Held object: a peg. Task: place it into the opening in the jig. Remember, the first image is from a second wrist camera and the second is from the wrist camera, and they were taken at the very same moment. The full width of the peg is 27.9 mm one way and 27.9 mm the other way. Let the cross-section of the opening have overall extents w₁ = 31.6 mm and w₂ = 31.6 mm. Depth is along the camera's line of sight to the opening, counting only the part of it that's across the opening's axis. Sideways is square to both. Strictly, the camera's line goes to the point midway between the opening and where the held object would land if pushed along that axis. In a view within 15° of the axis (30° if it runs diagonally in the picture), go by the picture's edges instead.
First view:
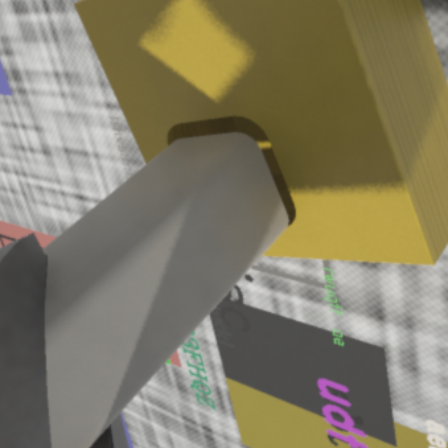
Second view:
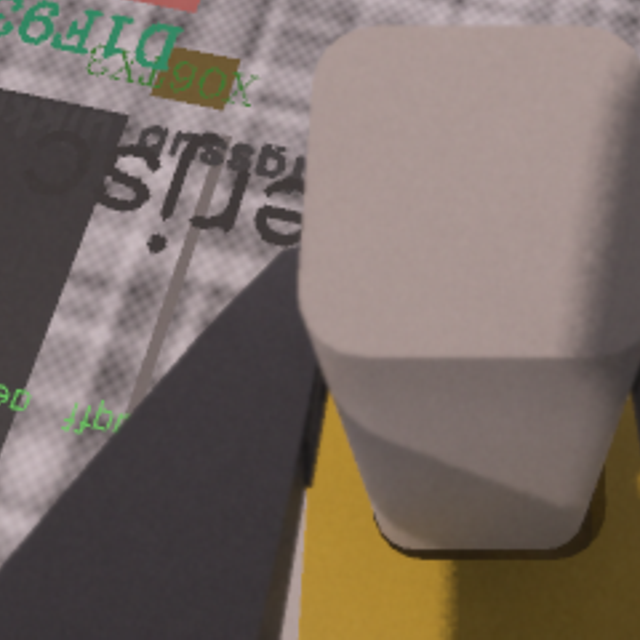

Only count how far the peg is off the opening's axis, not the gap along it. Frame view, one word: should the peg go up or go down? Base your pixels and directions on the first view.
up
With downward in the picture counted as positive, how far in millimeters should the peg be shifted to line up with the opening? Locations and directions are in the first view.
-1.5 mm
